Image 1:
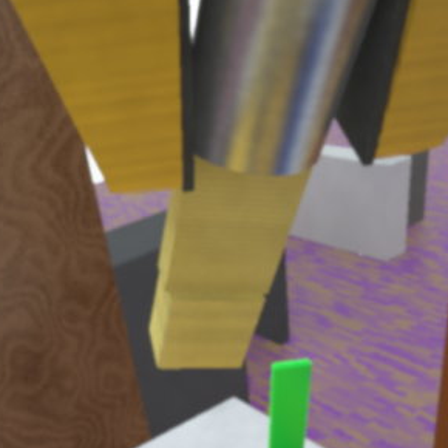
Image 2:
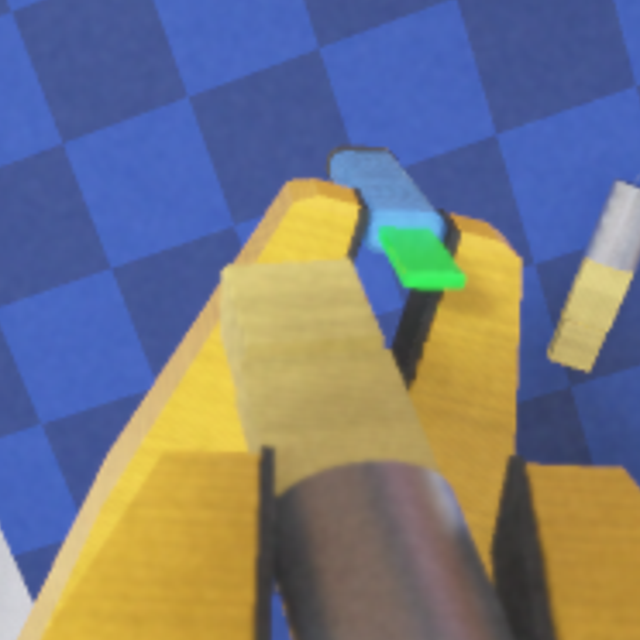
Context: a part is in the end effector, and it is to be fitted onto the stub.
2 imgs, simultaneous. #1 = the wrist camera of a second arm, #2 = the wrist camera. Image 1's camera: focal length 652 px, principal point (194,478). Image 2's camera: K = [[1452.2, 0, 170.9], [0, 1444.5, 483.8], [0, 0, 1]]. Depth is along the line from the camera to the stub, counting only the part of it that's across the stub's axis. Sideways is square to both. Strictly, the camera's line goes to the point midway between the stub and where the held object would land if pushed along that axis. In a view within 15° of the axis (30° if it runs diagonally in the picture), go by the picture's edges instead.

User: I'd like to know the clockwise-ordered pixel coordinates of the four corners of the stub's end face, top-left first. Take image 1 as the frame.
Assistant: (271,361), (309,357), (313,362), (274,367)

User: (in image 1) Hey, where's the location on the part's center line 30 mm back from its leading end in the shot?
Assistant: (260,101)

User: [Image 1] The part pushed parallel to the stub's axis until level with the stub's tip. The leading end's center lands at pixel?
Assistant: (196,375)

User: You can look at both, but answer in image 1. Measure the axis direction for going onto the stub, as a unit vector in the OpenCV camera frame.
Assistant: [0.03, 0.78, 0.62]

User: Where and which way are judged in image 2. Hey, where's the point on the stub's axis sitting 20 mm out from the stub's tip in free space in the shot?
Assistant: (479,351)

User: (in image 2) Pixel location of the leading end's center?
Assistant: (284,295)

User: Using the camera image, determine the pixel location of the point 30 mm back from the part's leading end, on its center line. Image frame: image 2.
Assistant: (371,552)

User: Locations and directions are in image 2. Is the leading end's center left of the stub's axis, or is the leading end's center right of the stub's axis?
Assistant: Left

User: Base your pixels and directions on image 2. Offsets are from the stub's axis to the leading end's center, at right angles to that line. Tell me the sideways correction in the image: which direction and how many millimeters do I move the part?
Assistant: Right, 11.7 mm

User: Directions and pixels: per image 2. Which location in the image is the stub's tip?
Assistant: (435,281)

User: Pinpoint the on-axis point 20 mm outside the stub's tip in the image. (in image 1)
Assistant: (303,201)

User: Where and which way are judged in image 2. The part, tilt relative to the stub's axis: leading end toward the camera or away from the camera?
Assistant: Toward

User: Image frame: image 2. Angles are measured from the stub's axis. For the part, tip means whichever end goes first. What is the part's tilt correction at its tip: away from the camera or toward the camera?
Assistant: The tip needs 22° away from the camera.

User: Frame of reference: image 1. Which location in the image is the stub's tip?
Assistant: (292,362)

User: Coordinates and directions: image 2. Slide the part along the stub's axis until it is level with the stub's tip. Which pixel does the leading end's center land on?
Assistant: (281,283)

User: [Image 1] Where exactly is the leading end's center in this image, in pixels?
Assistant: (195,348)

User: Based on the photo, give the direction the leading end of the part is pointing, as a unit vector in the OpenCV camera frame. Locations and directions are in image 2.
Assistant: [-0.14, -0.67, 0.73]

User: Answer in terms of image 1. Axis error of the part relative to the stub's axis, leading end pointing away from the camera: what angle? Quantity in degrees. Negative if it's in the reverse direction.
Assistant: +17
